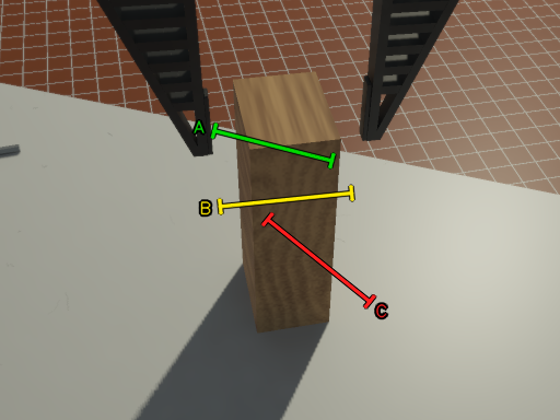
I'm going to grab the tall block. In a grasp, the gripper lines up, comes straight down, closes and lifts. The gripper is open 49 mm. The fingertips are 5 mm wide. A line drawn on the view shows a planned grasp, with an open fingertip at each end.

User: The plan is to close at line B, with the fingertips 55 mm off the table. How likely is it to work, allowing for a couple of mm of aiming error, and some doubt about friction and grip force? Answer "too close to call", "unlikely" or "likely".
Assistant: likely
